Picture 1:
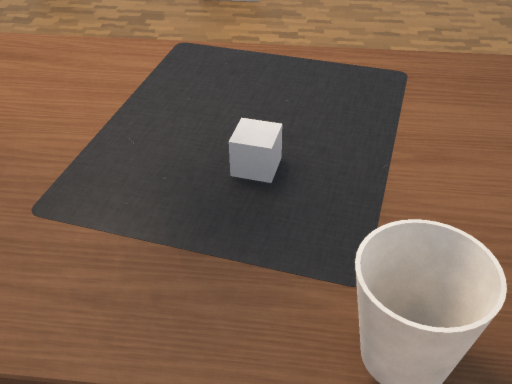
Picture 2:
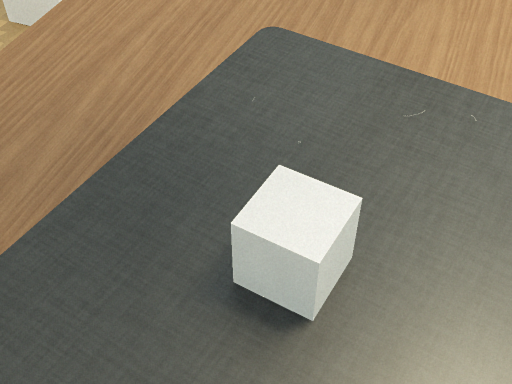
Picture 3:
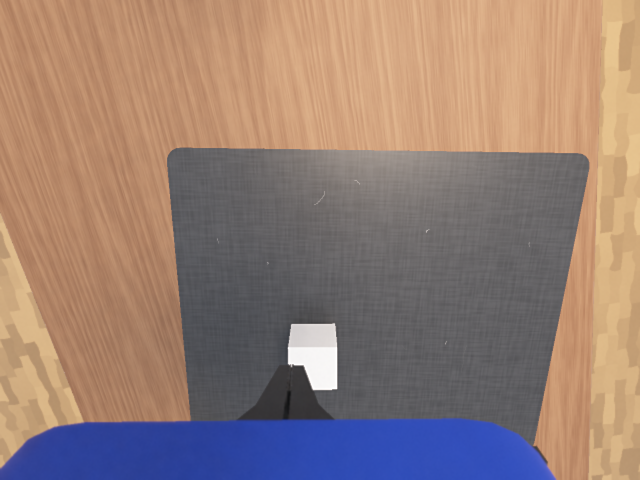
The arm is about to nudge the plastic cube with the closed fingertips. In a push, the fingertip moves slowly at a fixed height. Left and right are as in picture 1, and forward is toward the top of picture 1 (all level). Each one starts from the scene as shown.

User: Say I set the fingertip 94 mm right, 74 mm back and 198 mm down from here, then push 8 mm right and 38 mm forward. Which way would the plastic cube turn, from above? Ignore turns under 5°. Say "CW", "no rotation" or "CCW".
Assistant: no rotation

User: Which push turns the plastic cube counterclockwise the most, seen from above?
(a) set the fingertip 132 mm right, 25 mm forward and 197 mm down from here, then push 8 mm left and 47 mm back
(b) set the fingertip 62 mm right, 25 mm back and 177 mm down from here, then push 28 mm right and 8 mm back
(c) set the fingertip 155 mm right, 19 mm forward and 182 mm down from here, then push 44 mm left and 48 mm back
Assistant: (b)

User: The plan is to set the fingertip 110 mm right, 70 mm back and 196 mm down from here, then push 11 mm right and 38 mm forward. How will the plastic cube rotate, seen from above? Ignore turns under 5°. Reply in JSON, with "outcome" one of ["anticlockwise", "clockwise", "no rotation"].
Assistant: {"outcome": "anticlockwise"}

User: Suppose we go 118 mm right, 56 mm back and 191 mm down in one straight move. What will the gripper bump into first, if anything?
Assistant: The plastic cube

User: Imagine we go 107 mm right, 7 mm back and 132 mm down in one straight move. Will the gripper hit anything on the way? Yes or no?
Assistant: No
